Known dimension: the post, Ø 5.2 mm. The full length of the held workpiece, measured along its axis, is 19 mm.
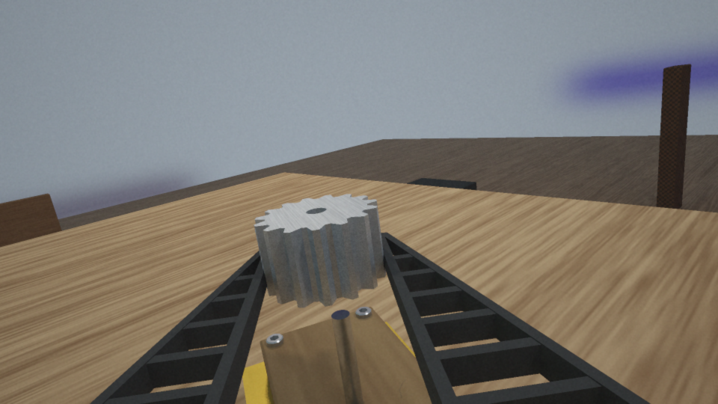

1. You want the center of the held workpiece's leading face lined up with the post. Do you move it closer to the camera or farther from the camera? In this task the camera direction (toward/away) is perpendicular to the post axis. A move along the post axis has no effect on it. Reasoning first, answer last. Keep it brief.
Lower end at (327, 277), post at (340, 314)
Gap along the axis ≈ 10.5 mm
Pushed straight on, it lands at (332, 311)
Its miss has a component of 4.9 px farther from the camera
Scale that way ≈ 1.77 px/mm
Offset = 4.9 / 1.77 = 2.8 mm
So: closer
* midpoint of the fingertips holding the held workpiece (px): (325, 246)
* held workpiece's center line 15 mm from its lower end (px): (318, 226)
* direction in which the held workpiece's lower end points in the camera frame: [0.13, 0.96, 0.25]
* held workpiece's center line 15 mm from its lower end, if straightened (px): (318, 226)
